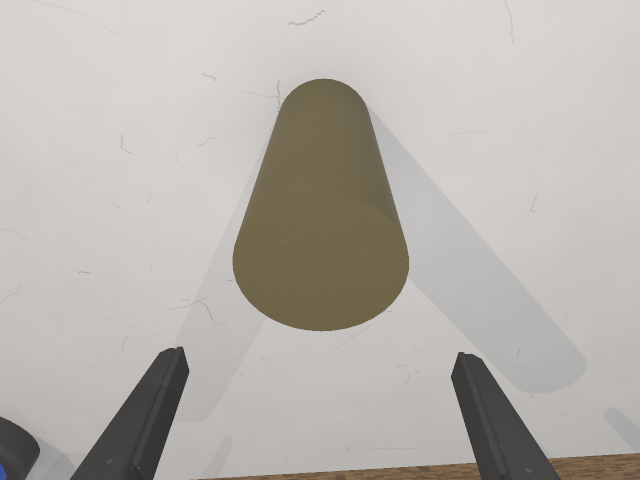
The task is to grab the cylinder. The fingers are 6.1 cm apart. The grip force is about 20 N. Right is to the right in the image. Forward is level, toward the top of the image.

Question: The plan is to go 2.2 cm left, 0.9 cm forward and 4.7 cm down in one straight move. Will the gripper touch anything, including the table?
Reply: Yes.
